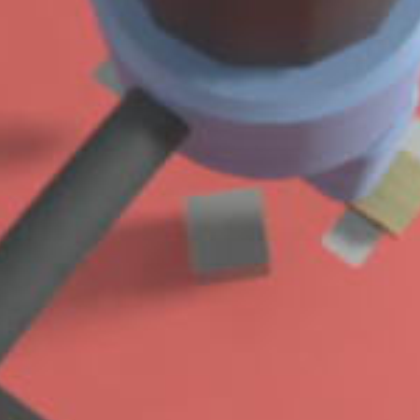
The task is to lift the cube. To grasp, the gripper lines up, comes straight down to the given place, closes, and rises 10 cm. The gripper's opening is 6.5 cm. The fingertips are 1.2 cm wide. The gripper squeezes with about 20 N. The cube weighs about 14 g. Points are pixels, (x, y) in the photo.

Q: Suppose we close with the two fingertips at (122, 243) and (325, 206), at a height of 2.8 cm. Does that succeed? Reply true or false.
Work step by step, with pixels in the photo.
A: Way in: clear.
Between the pads: nothing. They close 0.3 cm short of it.
Answer: false
